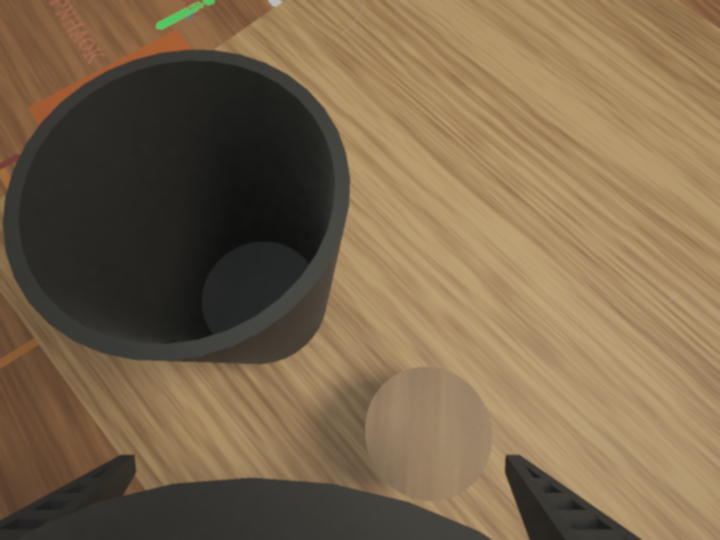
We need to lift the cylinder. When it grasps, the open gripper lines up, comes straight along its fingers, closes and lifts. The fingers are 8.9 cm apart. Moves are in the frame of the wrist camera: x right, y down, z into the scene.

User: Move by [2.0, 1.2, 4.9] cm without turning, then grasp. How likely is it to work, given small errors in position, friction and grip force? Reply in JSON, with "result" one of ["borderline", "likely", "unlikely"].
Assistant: {"result": "likely"}

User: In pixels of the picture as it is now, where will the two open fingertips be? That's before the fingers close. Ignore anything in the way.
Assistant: [260, 440] and [520, 440]

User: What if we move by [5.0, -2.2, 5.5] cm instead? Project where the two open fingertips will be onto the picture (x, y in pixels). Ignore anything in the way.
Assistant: [347, 338] and [598, 338]

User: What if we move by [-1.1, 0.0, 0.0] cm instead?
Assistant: [90, 463] and [459, 463]

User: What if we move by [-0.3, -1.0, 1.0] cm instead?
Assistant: [141, 409] and [480, 408]

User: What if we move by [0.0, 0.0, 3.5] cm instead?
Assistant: [187, 418] and [471, 418]

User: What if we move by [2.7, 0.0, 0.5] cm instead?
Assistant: [253, 455] and [608, 455]

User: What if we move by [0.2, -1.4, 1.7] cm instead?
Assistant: [170, 388] and [494, 388]

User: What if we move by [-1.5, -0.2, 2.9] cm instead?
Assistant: [129, 417] and [424, 417]
